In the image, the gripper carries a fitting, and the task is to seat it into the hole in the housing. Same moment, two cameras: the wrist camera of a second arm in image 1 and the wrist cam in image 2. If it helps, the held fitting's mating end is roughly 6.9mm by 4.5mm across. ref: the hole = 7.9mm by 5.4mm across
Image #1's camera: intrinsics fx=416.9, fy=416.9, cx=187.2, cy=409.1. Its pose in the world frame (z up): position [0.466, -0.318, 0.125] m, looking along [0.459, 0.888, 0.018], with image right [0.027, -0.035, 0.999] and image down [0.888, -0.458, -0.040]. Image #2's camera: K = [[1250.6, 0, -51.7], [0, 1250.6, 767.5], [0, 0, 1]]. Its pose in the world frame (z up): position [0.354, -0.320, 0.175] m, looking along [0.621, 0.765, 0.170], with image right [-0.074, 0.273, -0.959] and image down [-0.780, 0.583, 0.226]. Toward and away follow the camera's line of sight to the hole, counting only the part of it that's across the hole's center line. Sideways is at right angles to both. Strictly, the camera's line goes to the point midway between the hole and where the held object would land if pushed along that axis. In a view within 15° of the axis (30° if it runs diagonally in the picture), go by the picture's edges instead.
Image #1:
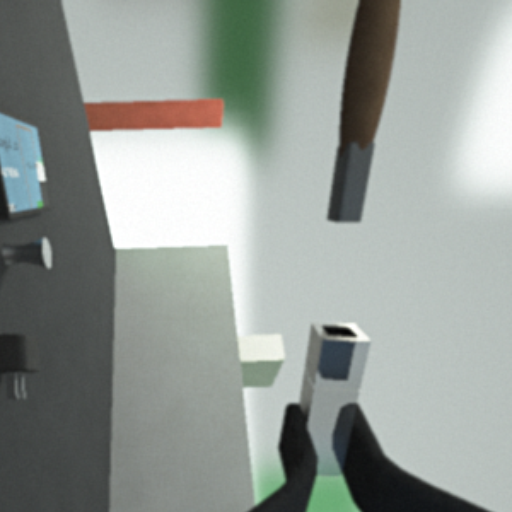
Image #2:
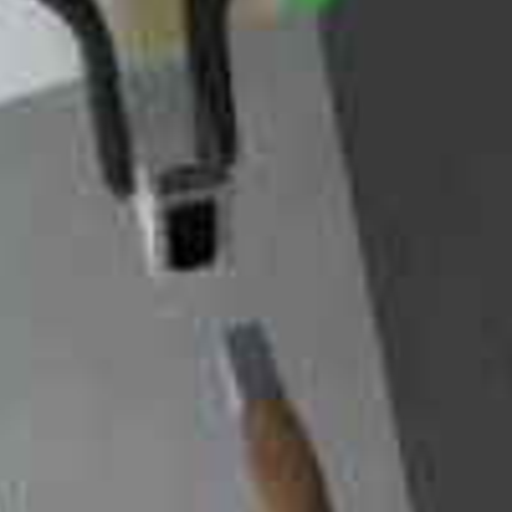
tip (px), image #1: [343, 221]
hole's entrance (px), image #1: [339, 331]
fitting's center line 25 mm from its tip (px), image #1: [371, 48]
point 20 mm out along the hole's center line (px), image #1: [359, 223]
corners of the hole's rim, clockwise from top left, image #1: [321, 325], [347, 326], [358, 337], [330, 336]
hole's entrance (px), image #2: [192, 237]
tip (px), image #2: [242, 352]
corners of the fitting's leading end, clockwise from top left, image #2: [218, 330], [260, 319], [265, 373], [225, 384]
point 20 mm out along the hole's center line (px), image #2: [221, 335]
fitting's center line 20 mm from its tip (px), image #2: [281, 466]
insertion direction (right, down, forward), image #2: [-0.03, -0.79, 0.61]
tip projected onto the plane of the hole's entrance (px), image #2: [212, 253]
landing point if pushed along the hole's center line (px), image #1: [325, 327]

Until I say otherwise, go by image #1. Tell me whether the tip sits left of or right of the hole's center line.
left

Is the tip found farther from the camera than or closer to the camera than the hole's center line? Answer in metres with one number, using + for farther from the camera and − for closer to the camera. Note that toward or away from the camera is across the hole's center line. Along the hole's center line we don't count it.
0.002

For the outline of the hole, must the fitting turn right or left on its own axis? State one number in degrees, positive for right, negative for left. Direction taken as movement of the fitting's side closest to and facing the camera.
-6

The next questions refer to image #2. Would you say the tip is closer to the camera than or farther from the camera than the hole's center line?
farther

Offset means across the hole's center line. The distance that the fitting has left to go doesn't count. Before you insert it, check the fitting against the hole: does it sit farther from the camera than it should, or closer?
Farther
